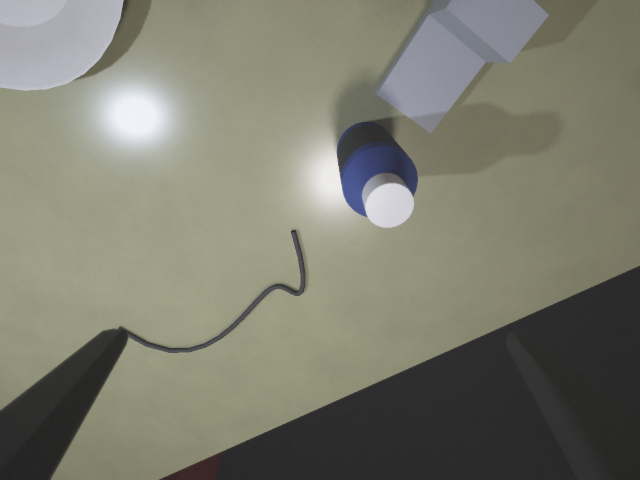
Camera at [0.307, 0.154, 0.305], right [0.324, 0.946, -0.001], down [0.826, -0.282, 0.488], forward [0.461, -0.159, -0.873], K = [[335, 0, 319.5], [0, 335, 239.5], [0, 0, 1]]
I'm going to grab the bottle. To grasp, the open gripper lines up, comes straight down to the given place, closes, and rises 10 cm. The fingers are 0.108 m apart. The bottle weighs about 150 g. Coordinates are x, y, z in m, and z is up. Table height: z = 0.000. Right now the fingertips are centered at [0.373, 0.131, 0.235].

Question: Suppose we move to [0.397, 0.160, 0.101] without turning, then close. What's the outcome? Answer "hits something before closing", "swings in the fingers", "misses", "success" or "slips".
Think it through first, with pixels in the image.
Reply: Open fingertips: [289, 198] and [455, 200]
Their height above the table: 0.101 m
Way in: clear.
The fingers overlap it by 0.024 m from their tips.
Width at the pads: 0.030 m
Once gripped, the pads press on it about 20° from head-on.
Weight: about 150 g
Center of mass: [372, 168], 0.005 m horizontally from the middle of where it's gripped
The pads can hold that.
Answer: success

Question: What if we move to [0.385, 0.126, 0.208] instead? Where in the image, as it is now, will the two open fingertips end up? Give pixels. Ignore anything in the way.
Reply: [169, 307] and [459, 310]

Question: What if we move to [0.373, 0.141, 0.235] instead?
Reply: [158, 324] and [544, 328]

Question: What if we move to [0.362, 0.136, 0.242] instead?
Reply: [103, 318] and [539, 322]

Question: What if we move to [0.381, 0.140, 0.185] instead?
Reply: [214, 254] and [471, 256]

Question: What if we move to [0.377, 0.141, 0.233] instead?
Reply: [165, 327] and [537, 331]

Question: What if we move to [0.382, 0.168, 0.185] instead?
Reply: [277, 237] and [542, 239]

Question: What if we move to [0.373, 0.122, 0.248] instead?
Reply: [68, 380] and [493, 384]
